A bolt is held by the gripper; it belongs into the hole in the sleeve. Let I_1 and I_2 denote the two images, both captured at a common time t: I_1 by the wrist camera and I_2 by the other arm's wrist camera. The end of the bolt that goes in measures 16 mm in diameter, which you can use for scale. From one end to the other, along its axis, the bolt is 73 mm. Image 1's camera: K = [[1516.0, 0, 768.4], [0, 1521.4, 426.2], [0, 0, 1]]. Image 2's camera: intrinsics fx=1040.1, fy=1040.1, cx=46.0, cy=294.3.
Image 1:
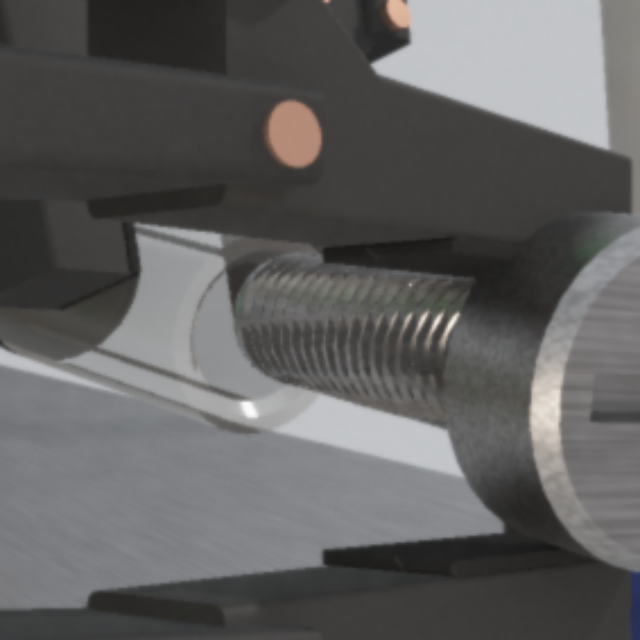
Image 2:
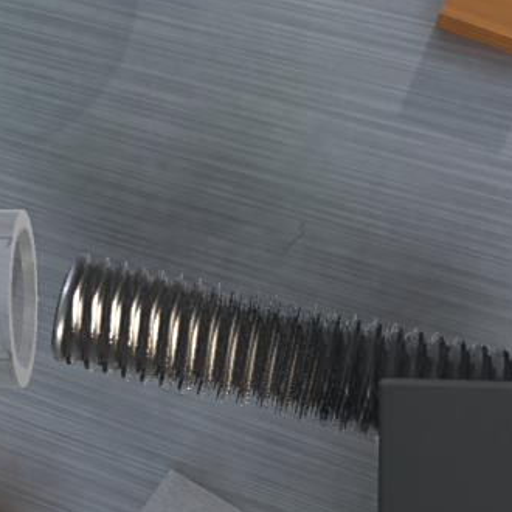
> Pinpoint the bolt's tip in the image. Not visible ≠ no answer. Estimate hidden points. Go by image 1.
[294, 318]

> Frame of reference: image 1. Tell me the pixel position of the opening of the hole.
[263, 334]

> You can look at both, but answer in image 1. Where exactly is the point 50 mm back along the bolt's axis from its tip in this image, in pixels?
[536, 368]

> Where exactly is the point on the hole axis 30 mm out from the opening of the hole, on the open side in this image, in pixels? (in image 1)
[436, 386]

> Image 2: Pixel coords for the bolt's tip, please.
[67, 306]

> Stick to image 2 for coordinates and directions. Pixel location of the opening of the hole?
[24, 298]

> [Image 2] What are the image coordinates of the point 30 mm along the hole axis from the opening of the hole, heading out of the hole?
[241, 297]

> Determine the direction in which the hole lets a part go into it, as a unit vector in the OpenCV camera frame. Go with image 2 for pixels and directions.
[-0.99, 0.00, 0.14]

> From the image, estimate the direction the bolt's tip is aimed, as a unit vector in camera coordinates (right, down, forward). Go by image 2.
[-0.95, -0.23, 0.21]

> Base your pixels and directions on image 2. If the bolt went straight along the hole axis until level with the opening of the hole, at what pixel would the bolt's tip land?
[20, 307]

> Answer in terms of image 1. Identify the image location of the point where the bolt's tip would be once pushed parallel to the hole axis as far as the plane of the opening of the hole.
[259, 307]

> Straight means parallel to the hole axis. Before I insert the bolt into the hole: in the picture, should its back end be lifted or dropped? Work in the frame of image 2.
Lifted

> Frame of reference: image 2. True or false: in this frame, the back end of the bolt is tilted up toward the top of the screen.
False

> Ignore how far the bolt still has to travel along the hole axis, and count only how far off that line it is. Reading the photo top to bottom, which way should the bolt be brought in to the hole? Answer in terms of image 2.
Toward the top

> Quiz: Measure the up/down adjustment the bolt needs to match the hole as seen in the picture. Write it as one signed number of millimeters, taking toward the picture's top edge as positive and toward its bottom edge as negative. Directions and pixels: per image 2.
+1 mm

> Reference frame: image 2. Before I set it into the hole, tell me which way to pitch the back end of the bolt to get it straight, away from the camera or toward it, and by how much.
Away from the camera by 5°

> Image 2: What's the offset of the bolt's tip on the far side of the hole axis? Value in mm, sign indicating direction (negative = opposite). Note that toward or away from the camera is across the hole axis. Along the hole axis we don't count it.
-3

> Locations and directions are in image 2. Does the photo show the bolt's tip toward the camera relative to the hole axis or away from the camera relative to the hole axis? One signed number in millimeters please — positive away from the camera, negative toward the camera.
-3
